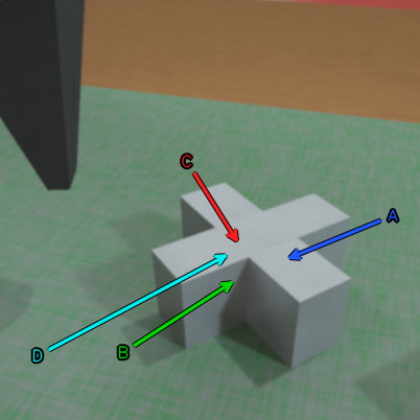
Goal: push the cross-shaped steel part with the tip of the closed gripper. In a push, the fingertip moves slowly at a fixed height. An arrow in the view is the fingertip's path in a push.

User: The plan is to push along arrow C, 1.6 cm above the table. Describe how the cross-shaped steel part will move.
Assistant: It slides along with almost no turn.
